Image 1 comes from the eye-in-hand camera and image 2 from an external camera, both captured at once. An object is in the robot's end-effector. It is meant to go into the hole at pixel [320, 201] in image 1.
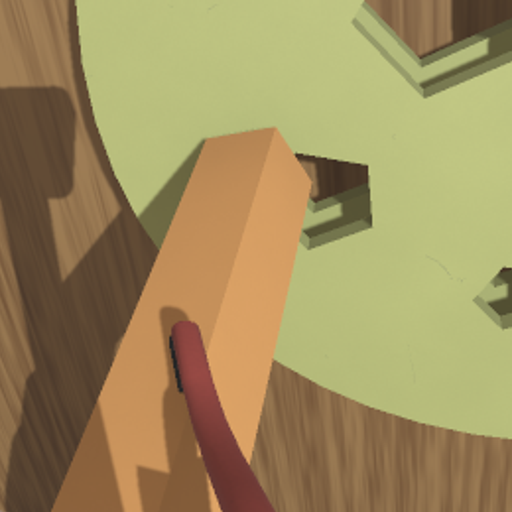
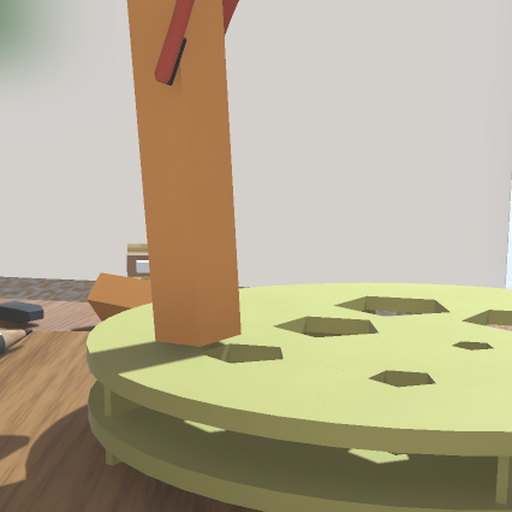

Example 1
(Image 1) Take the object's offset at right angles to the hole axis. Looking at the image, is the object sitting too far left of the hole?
Yes
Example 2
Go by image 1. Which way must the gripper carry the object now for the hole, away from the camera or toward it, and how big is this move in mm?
Away from the camera, 7.0 mm.
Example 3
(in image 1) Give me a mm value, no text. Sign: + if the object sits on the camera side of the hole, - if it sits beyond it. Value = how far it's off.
7.0
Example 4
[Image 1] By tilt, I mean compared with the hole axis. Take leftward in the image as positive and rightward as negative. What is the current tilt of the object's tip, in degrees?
-2°
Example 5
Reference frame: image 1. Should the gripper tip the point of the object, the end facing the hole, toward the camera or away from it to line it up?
Away from it
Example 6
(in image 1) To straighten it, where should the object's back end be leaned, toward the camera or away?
It should be leaned toward the camera.
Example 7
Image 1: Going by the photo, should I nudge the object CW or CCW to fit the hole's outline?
Nudge it 22° CW.
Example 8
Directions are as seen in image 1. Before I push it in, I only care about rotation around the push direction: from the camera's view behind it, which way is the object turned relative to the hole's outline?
Counterclockwise
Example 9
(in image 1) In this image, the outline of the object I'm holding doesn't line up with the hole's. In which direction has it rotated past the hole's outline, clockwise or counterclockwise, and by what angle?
Counterclockwise, 22°.
